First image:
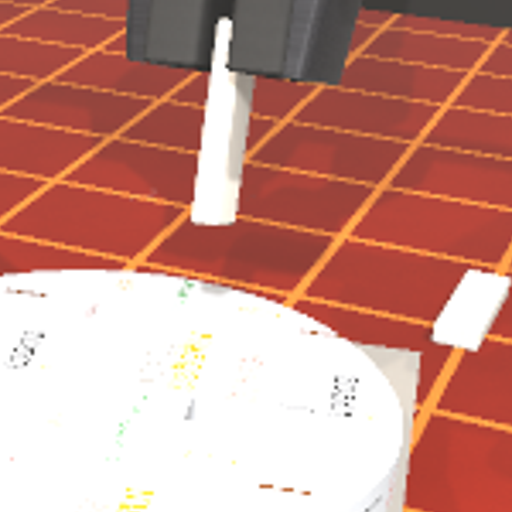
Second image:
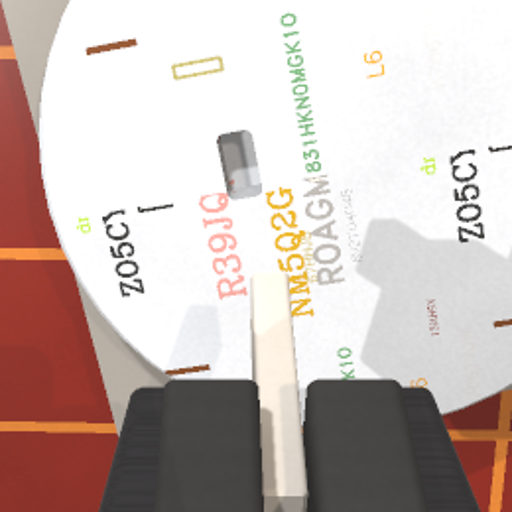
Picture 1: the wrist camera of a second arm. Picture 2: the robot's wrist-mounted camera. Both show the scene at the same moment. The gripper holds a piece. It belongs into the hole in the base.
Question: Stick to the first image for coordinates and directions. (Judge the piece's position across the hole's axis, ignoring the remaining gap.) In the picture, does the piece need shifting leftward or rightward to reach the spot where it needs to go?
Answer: It needs shifting rightward.
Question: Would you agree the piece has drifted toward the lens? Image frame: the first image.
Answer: No
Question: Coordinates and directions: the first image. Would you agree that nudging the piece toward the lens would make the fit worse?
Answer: No
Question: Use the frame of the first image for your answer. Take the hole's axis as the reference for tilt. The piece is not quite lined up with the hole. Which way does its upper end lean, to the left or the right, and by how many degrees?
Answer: To the right, 3°
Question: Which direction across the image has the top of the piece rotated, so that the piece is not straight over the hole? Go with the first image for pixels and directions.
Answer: Right
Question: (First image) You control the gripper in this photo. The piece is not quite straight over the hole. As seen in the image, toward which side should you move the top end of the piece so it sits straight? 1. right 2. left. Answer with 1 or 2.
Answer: 2
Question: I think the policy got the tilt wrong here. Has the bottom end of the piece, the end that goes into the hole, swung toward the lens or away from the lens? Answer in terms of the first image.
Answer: toward
